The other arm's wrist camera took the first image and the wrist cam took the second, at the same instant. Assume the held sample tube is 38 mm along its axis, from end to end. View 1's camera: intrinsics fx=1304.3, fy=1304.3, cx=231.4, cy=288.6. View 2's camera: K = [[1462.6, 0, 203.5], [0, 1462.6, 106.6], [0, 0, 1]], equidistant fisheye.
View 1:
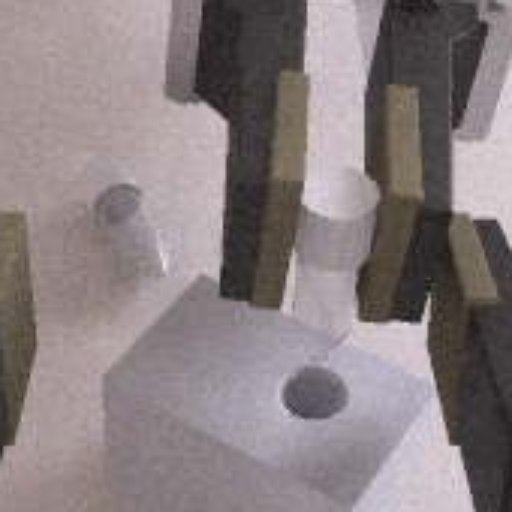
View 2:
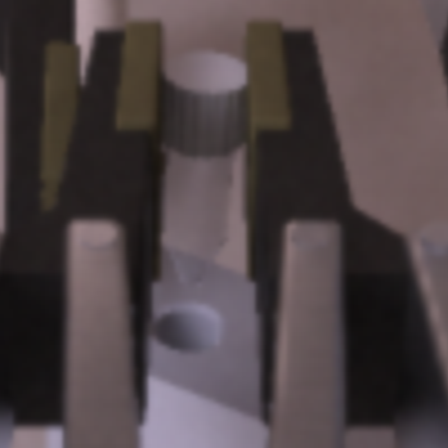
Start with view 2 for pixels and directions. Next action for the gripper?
It's lined up and straight, so push it straight in.
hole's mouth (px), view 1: (312, 393)
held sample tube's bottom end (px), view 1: (316, 357)
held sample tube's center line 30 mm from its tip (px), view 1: (333, 229)
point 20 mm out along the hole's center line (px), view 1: (322, 315)
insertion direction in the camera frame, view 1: [-0.04, 0.71, 0.71]
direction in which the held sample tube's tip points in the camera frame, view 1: [-0.04, 0.71, 0.71]
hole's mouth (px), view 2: (187, 326)
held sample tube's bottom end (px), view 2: (190, 281)
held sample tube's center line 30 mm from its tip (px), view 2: (203, 117)
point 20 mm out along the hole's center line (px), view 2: (195, 224)
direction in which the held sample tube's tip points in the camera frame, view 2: [-0.07, 0.87, 0.49]
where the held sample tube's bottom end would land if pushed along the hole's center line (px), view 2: (187, 326)
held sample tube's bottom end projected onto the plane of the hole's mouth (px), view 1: (312, 392)
